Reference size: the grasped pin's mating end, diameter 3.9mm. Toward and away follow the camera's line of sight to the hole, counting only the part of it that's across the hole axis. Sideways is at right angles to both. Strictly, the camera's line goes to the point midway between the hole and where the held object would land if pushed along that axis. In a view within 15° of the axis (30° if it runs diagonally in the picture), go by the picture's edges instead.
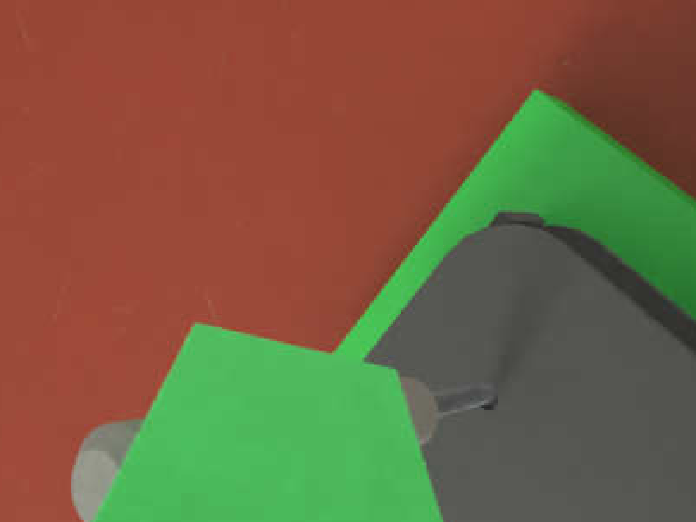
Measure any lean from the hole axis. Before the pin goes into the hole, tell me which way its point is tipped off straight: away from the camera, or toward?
Away

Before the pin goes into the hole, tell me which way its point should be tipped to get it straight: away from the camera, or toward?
Toward

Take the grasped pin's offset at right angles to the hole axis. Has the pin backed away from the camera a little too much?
No

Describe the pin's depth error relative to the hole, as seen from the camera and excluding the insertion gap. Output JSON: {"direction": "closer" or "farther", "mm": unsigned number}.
{"direction": "closer", "mm": 3}

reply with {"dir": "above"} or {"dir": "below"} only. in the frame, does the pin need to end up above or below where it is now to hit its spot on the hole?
{"dir": "below"}

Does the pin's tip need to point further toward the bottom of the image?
No

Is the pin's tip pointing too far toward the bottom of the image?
Yes
